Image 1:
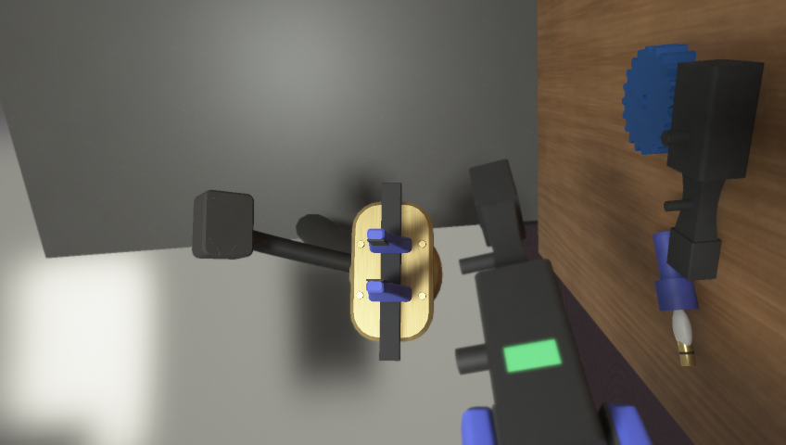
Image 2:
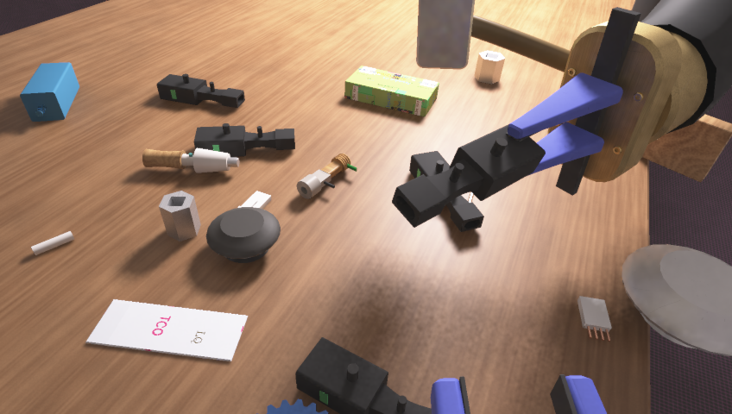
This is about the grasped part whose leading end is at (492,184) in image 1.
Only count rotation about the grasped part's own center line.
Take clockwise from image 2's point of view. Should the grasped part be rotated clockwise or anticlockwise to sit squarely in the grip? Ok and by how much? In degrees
anticlockwise, 16 deg
